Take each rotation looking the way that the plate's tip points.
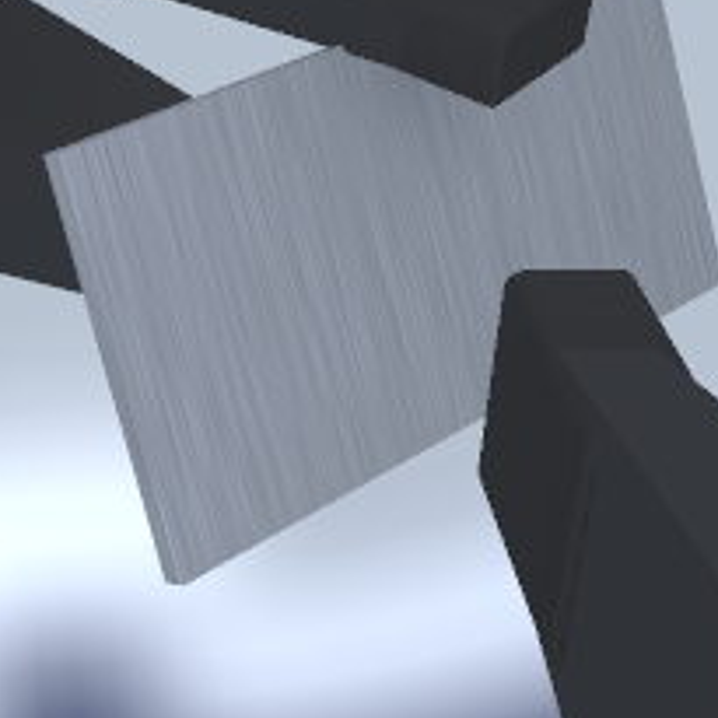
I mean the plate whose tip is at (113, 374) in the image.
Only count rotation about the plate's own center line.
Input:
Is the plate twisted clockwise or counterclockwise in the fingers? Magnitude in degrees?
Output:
Clockwise, 30.1 deg
